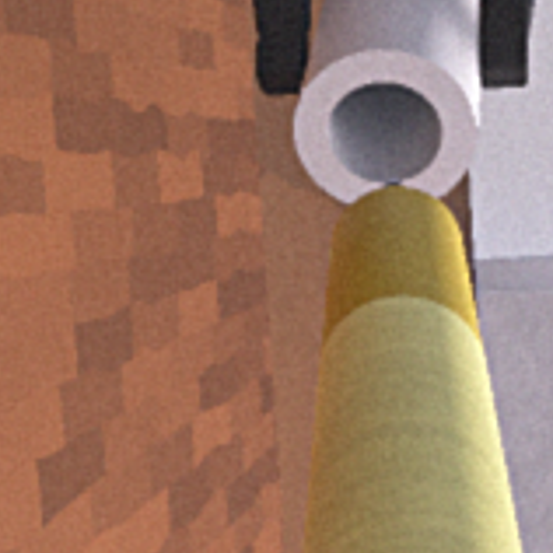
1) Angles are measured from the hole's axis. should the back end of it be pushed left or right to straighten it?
left
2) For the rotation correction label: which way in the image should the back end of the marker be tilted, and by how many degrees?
Left, 3°
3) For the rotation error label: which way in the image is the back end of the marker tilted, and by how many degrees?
Right, 3°
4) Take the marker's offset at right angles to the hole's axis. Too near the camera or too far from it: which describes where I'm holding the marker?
Too far from it.
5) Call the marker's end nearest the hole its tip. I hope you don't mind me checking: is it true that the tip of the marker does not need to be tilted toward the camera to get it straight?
No
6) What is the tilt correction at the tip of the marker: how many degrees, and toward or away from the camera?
16° toward the camera
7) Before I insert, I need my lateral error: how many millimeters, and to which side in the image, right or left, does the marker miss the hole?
1.8 mm, right
